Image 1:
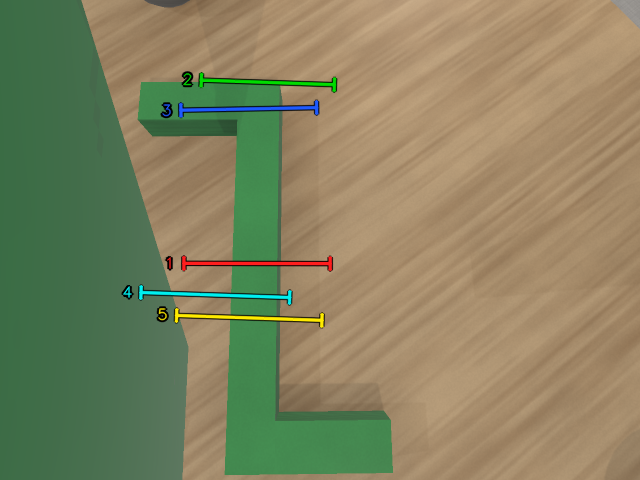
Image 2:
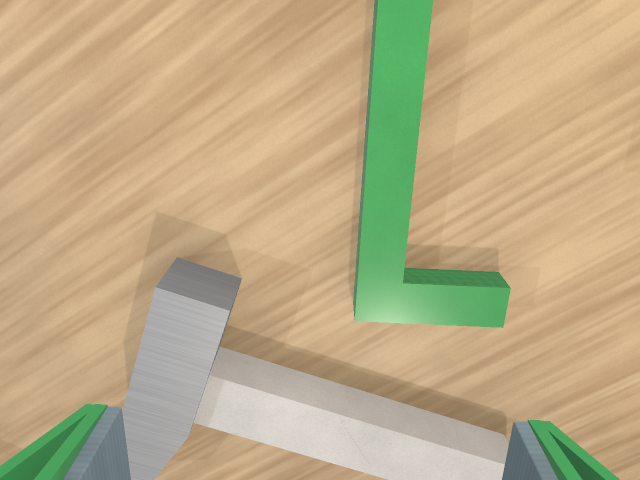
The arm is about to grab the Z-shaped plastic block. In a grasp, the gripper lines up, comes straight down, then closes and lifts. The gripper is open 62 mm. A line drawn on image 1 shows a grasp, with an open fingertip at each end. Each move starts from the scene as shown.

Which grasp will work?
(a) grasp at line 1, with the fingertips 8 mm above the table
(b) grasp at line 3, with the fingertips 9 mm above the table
(a)

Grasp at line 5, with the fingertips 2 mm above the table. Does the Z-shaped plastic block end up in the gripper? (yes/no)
yes

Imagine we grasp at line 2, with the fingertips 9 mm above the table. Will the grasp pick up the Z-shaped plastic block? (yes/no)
no
